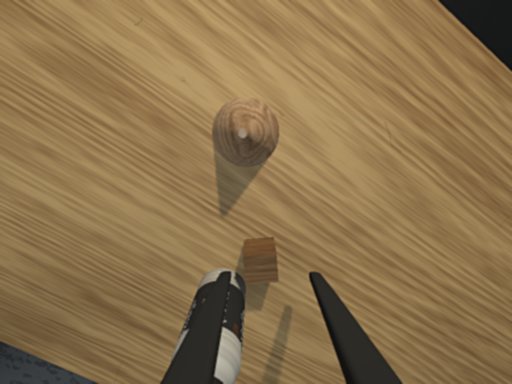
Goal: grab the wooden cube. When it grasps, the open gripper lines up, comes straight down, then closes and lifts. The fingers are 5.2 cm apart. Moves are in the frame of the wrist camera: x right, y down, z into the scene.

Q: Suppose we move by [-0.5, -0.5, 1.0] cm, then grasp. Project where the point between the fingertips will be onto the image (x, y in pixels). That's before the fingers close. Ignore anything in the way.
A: [262, 262]

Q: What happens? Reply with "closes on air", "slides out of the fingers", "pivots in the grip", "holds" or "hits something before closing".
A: holds
